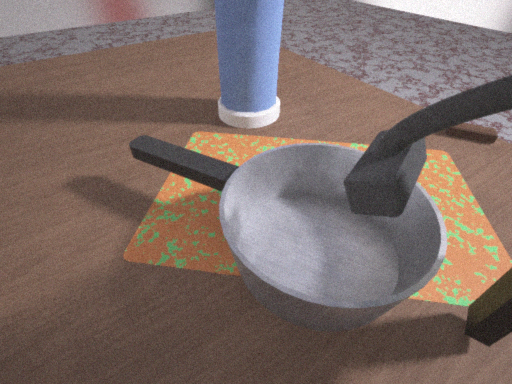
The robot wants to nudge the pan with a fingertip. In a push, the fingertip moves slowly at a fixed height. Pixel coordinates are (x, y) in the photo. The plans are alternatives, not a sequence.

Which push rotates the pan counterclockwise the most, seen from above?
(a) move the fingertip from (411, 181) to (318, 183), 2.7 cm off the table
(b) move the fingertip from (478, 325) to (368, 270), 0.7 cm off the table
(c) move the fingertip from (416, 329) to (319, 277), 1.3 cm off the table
(a)

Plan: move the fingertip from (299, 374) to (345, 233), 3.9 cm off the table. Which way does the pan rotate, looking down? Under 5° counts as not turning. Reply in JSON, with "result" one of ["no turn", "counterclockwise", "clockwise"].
{"result": "counterclockwise"}

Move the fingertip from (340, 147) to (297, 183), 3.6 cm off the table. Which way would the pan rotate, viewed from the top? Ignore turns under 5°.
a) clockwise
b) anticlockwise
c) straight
b

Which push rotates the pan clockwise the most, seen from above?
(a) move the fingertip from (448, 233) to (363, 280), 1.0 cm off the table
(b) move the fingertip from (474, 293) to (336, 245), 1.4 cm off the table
(a)

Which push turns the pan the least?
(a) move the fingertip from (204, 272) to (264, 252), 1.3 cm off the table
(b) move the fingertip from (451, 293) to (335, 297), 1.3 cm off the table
(a)
